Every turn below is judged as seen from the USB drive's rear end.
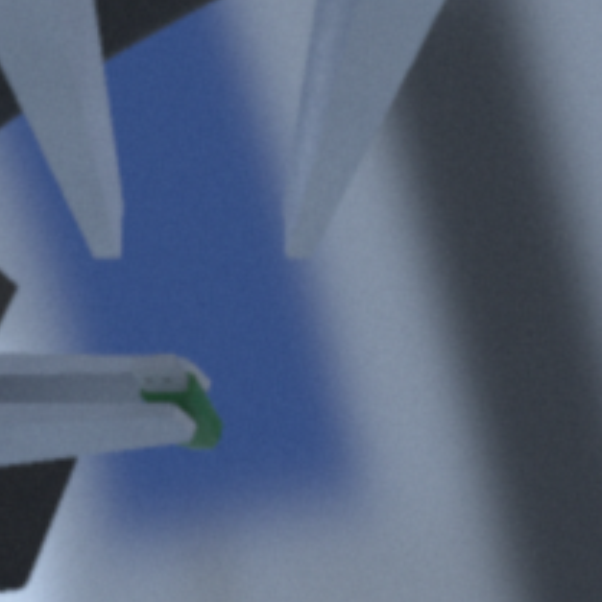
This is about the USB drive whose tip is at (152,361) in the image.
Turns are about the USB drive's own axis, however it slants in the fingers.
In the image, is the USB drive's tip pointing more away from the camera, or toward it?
toward
